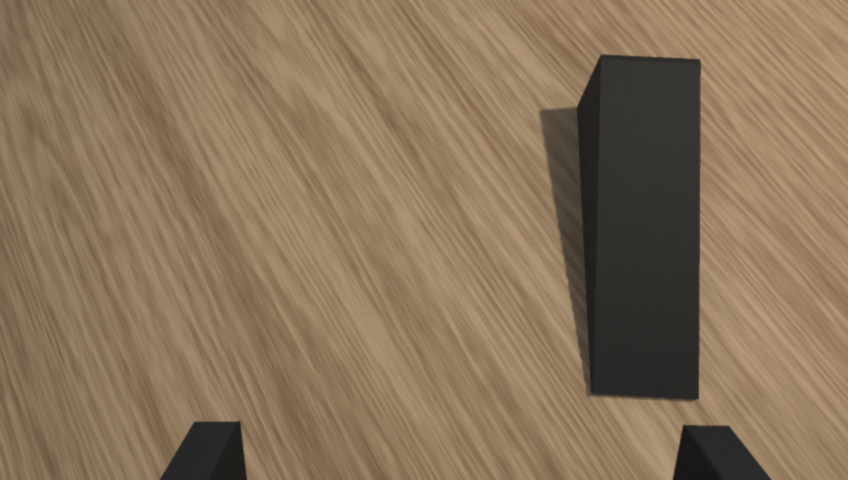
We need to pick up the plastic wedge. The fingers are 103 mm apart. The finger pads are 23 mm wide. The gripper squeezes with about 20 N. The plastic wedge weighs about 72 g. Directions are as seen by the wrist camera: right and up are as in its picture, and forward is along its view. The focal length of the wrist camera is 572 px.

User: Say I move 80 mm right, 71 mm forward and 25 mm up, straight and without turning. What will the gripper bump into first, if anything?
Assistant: The table

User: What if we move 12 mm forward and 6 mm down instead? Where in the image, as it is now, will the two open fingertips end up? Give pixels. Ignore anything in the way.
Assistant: [259, 465] and [655, 468]

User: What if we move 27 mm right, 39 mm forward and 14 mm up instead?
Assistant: [374, 365] and [708, 368]

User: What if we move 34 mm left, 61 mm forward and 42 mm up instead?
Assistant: [200, 269] and [498, 272]

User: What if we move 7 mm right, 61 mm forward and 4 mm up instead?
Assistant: [319, 382] and [617, 384]

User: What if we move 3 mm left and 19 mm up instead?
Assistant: [233, 380] and [664, 383]

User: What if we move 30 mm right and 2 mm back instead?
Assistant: [369, 463] and [804, 466]

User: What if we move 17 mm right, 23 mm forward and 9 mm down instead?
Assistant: [332, 460] and [699, 463]
